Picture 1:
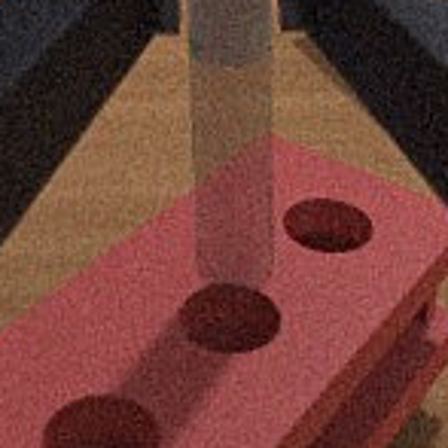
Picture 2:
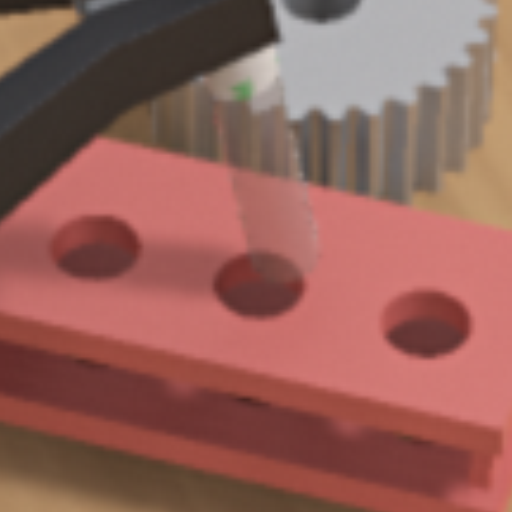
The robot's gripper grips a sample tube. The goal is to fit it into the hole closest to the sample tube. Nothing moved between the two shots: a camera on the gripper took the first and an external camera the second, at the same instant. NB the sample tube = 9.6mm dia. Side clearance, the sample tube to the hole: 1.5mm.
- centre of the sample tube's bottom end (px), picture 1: (235, 268)
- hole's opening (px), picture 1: (230, 317)
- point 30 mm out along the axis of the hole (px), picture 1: (242, 96)
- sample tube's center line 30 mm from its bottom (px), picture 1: (231, 72)
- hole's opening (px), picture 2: (259, 285)
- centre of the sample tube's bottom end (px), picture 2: (286, 260)
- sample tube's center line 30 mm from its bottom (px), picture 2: (247, 97)
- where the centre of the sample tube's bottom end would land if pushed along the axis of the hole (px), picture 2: (286, 281)
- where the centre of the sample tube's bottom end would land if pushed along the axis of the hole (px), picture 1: (233, 296)
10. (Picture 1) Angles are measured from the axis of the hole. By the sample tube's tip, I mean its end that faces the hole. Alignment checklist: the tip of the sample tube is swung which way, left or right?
right
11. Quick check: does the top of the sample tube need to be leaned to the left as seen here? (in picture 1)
No.
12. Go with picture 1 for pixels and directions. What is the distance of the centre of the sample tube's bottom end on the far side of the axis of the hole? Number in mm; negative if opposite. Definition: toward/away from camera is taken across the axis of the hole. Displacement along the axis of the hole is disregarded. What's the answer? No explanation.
+3.8
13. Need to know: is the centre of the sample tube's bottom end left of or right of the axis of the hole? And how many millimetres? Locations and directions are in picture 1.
right, 0.3 mm
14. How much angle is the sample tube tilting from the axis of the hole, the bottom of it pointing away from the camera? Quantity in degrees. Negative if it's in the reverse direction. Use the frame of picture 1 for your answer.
+10
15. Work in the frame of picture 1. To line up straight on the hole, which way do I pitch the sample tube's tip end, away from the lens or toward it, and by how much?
Toward the lens, 10°
